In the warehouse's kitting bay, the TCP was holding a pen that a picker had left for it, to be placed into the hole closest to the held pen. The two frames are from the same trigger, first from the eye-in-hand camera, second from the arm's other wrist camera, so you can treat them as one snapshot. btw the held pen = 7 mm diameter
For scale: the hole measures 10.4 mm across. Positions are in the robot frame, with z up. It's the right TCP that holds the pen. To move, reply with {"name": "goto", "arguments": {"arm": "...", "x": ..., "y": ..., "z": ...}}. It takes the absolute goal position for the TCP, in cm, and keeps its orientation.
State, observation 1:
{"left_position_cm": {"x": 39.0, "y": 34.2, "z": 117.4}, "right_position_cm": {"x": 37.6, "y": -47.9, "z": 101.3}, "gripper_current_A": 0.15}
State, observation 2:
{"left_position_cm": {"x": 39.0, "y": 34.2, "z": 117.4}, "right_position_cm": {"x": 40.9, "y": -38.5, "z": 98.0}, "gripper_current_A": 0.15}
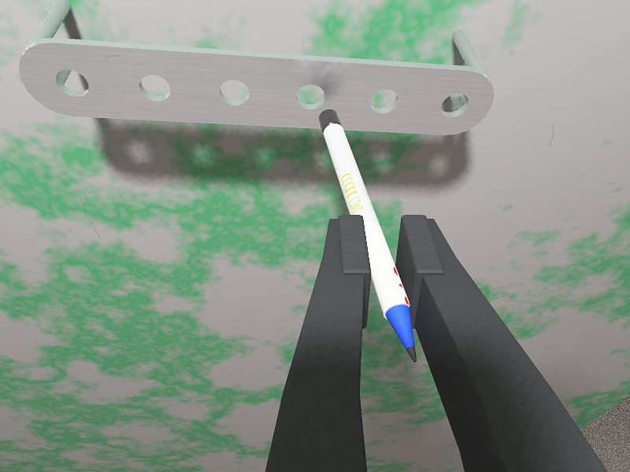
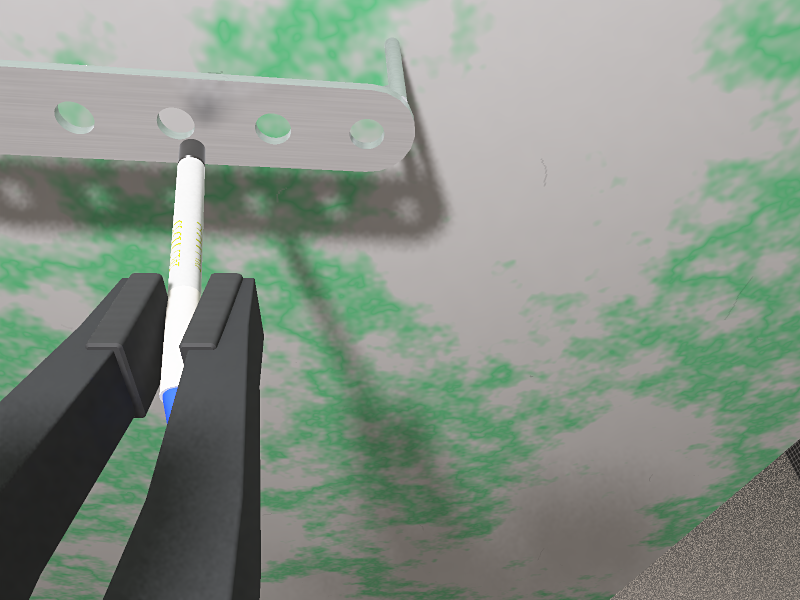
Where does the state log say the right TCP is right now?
{"x": 40.9, "y": -38.5, "z": 98.0}
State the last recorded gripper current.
0.15 A
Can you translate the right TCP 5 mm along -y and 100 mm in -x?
{"name": "goto", "arguments": {"arm": "right", "x": 30.9, "y": -39.0, "z": 98.0}}
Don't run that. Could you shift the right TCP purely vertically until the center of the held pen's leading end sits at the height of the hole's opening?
{"name": "goto", "arguments": {"arm": "right", "x": 40.9, "y": -38.5, "z": 97.1}}
